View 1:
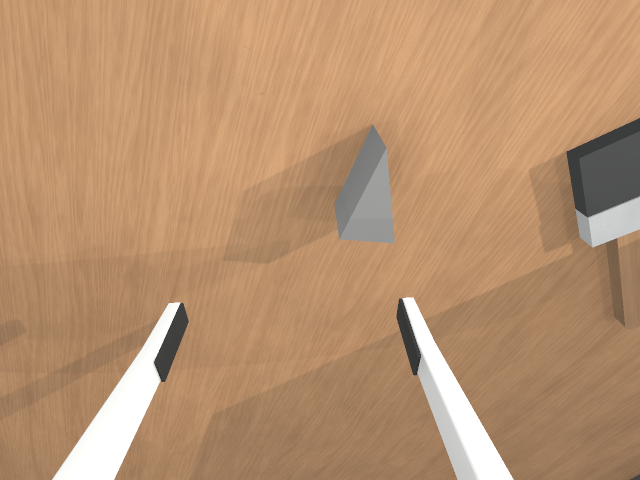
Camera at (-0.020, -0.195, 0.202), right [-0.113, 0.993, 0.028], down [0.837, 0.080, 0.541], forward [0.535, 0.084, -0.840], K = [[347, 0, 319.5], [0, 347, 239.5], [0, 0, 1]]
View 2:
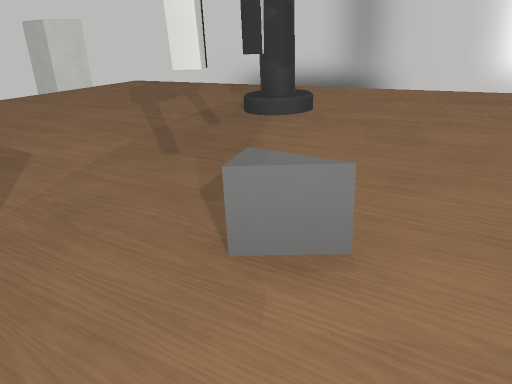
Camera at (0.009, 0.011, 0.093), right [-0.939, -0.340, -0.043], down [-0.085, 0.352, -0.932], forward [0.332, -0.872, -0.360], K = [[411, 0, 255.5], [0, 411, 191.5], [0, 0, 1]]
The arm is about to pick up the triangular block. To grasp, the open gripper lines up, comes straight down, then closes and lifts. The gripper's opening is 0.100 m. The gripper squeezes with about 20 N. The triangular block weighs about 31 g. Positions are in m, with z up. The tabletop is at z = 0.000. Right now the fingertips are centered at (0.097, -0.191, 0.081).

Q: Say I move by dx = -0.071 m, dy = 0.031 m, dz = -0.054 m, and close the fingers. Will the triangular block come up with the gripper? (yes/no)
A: yes

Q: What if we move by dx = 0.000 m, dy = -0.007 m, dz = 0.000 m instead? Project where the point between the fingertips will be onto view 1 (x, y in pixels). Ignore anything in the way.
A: (278, 308)

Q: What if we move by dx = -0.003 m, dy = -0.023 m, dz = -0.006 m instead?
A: (245, 294)

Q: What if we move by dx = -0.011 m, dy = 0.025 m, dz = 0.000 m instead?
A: (348, 295)

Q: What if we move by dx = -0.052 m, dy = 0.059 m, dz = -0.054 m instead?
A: (412, 175)
